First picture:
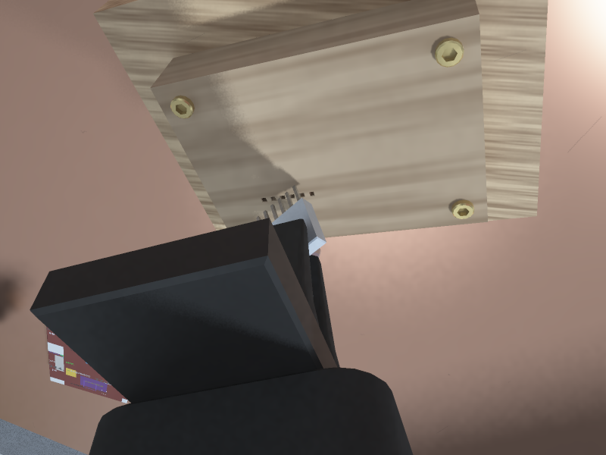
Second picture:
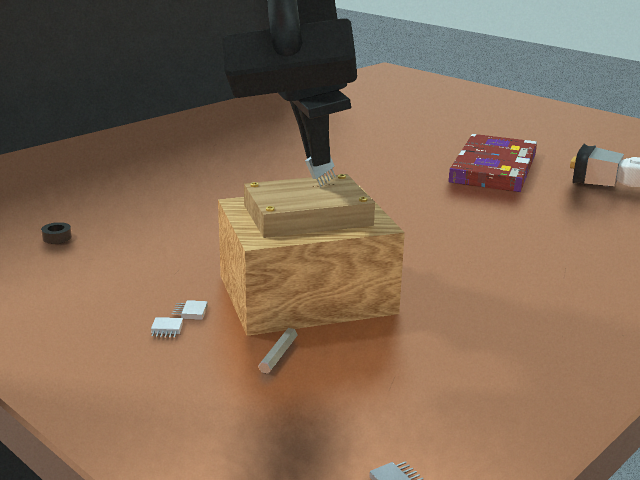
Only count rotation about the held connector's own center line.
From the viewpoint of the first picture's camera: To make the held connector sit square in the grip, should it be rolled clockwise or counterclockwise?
clockwise

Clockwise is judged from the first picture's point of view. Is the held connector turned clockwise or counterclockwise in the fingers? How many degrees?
counterclockwise, 26°

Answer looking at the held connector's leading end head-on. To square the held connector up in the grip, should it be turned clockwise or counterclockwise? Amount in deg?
counterclockwise, 26°

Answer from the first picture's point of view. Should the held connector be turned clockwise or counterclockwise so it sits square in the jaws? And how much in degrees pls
clockwise, 26°

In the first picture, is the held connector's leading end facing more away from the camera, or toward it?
away
